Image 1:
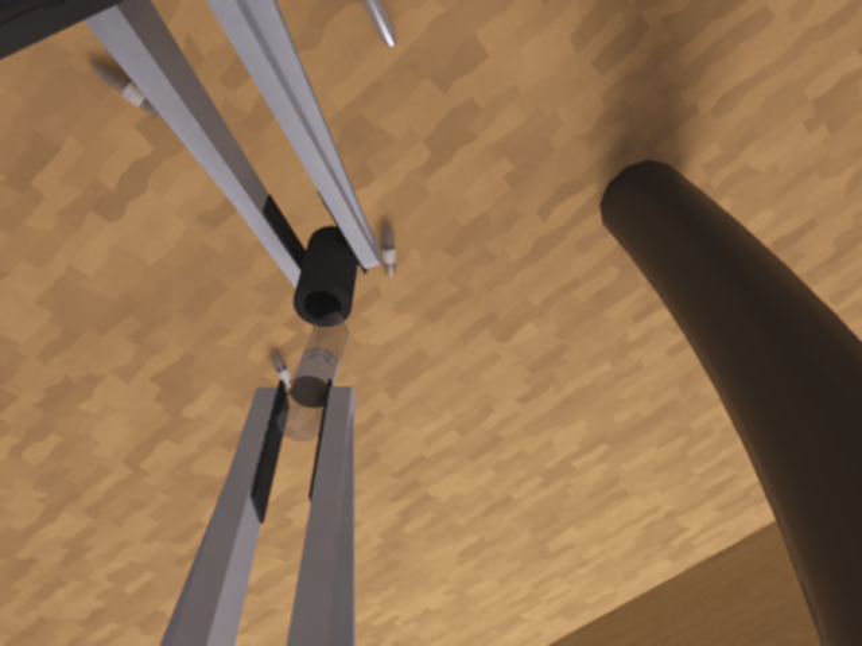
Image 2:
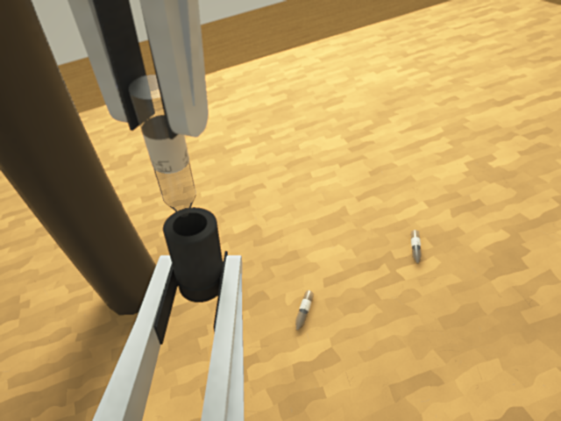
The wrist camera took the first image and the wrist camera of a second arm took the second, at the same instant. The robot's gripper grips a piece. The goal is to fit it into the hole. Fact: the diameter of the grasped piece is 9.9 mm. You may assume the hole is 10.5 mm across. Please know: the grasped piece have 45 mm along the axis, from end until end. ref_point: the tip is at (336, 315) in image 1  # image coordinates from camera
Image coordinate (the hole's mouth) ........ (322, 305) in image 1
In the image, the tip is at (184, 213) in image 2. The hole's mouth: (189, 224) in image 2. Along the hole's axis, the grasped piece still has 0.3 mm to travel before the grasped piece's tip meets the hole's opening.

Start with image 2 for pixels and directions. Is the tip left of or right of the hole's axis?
Left
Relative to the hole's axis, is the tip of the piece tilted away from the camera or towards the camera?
Away
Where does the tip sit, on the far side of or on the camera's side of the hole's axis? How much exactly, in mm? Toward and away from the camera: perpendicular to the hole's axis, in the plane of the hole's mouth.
Far side, 4.8 mm
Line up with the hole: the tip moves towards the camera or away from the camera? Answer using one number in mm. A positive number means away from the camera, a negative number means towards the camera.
-4.8
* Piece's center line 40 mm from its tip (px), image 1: (303, 410)
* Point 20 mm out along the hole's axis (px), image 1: (312, 355)
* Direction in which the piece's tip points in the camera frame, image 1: [0.05, -0.55, 0.83]
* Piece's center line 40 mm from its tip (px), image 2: (156, 104)
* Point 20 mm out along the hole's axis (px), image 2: (178, 170)
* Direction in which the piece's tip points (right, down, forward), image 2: [-0.03, 0.65, 0.76]
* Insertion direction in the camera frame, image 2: [-0.01, 0.75, 0.67]
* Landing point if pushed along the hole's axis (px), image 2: (184, 214)
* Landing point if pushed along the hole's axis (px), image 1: (337, 314)
